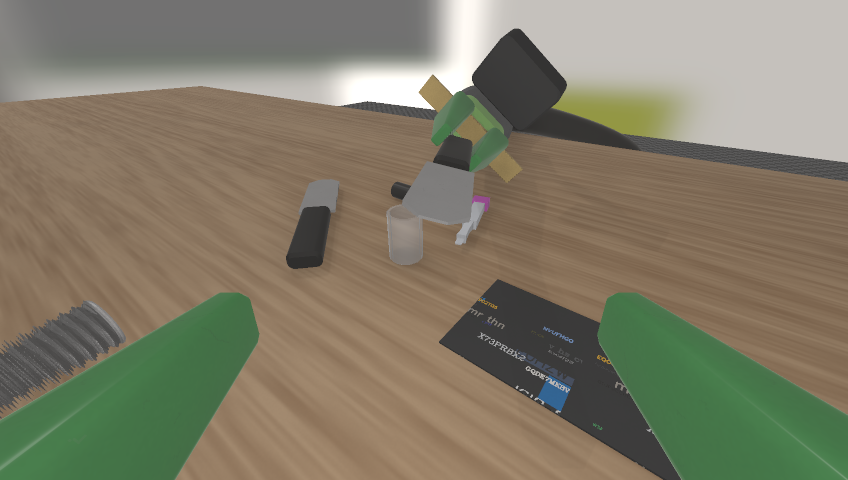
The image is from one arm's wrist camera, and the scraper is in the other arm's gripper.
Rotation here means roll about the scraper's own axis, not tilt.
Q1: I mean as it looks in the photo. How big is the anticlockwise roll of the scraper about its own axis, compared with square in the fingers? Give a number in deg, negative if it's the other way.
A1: 30
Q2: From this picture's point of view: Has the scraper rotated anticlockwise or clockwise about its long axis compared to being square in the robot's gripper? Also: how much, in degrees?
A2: Anticlockwise, 30°
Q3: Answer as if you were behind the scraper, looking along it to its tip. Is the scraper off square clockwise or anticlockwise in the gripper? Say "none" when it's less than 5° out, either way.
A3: Clockwise
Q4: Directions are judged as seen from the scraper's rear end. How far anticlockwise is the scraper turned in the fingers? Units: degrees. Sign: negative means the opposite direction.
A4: -30
